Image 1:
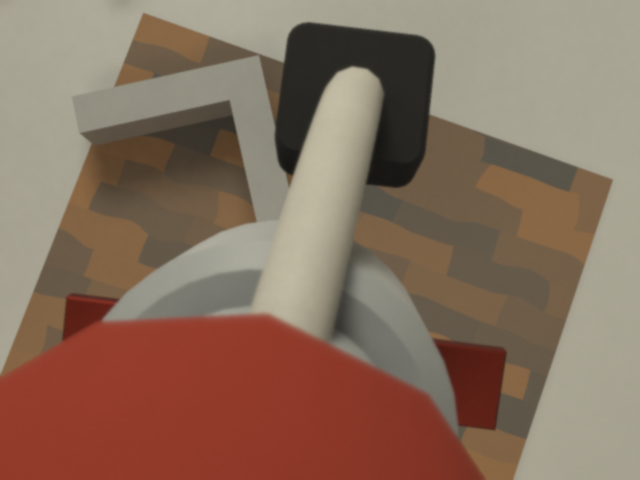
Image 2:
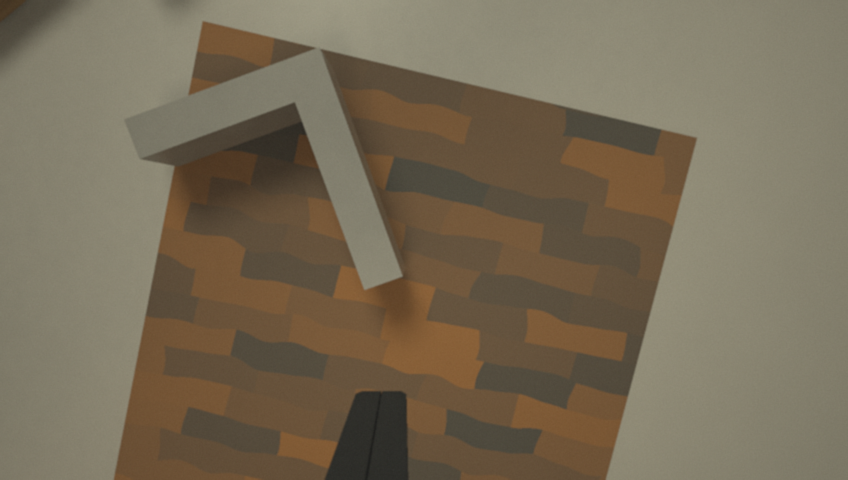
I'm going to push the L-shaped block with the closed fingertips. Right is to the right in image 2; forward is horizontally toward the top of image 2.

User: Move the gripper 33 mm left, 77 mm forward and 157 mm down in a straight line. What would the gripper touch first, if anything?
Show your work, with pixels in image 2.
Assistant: Path of the gripper's tip: (381, 397) to (352, 158)
Height above the table: 132 mm to -25 mm
After 114 mm, a finger hits the L-shaped block at (348, 206).
Answer: The L-shaped block
